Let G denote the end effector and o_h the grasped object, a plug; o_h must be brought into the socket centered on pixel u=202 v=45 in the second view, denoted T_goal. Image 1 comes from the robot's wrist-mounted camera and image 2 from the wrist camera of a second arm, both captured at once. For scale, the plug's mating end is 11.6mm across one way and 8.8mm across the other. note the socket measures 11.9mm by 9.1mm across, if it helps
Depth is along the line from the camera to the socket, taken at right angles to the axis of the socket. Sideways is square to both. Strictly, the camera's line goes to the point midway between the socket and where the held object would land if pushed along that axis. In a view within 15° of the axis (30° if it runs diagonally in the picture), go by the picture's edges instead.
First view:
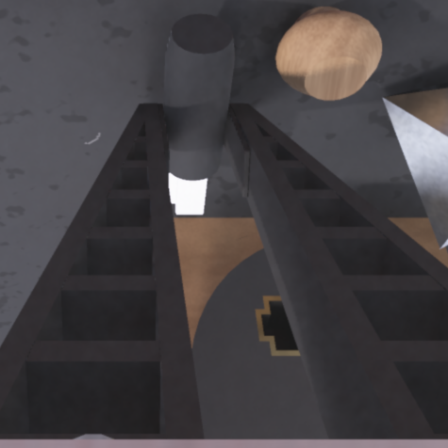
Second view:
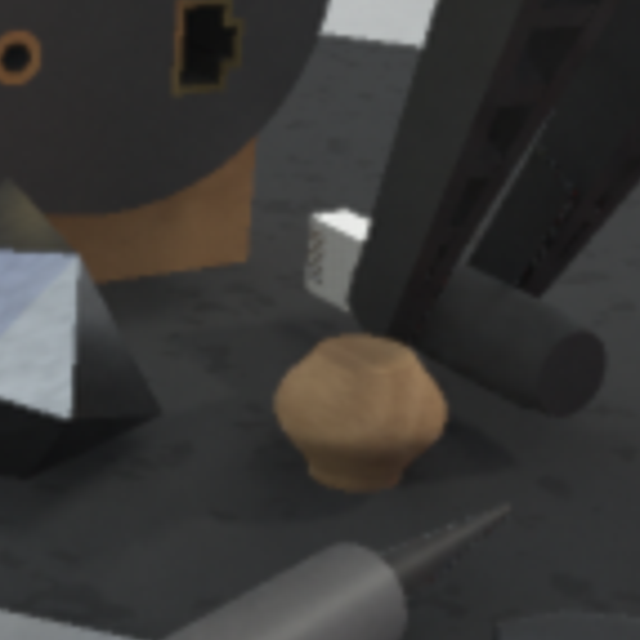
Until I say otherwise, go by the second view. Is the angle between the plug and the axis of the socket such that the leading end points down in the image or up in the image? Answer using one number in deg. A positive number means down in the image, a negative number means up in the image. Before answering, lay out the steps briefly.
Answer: Leading end at [325, 249]
50 mm back along its center line: [546, 361]
If it were straight, that would be at [543, 365]
The difference has a component of 5.7 px up in the image
At about 7.57 px/mm, that's 5.7 / 7.57 = 0.8 mm
Its back end leans asin(0.8 / 50) = 1° that way, so its leading end points down in the image
Answer: 1
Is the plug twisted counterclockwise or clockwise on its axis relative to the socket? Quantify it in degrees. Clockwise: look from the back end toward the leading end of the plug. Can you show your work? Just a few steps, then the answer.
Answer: Across its leading end, its midline runs from [322, 285] to [328, 212]
Matched to the socket, that would run from [322, 285] to [328, 212]
So it's rolled about 0°
Answer: 0 deg
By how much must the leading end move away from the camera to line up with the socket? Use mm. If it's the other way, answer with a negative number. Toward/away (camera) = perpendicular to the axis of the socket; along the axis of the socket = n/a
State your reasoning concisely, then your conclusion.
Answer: The second view: leading end at [325, 249], socket at [202, 45]
The first view: leading end at [188, 195], socket at [287, 325]
Let g be the gap along the axis, d the offset away from the second view's camera, and s the offset downward in the second view
s ≈ 19.1 mm
In the second view it looks 29.3 mm out along the axis: 0.57 g + 0.82 d - 0.05 s = 29.3
In the first view it looks -33.0 mm across the axis (right is positive): -1.0 d = -33.0
Solving: g = 5.6 mm, d = 33.0 mm
Answer: -33.0
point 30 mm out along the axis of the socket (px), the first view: [312, 255]
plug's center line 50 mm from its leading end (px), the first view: [200, 51]
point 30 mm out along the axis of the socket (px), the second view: [322, 97]
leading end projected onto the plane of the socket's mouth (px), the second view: [304, 238]
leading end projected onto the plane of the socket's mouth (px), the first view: [186, 208]
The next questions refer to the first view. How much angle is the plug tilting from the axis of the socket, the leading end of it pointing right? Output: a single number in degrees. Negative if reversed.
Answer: 0
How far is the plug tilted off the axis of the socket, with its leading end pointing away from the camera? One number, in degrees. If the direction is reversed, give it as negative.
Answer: 1
